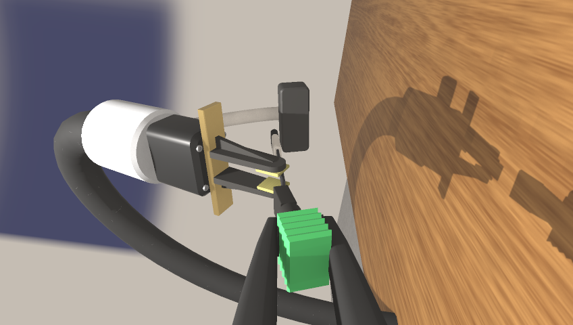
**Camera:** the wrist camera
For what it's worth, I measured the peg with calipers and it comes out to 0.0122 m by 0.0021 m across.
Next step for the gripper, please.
Swing the gripped part's tail end 8° to the left and 3° further from the camera, pivoting on its leading end. Shift the gripped part 3.4 mm to the right and 3.6 mm further from the camera. Then guide it straight on.

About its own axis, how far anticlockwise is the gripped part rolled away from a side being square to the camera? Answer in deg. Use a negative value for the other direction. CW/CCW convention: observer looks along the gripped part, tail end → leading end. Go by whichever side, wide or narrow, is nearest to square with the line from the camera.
-20

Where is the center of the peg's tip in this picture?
(284, 188)

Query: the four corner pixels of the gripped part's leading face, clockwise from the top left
(273, 186), (287, 184), (287, 211), (273, 213)

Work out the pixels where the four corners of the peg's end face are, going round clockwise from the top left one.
(282, 181), (285, 180), (285, 195), (282, 195)

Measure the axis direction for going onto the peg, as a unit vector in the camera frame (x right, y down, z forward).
[-0.11, -0.47, 0.88]

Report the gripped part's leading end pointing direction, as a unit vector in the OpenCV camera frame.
[-0.24, -0.40, 0.89]

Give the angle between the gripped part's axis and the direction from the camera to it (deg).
33

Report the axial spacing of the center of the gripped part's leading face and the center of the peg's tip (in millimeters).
16.9

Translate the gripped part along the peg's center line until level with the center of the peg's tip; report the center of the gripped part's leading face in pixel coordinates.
(278, 184)

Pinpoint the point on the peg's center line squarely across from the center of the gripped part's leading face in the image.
(286, 202)
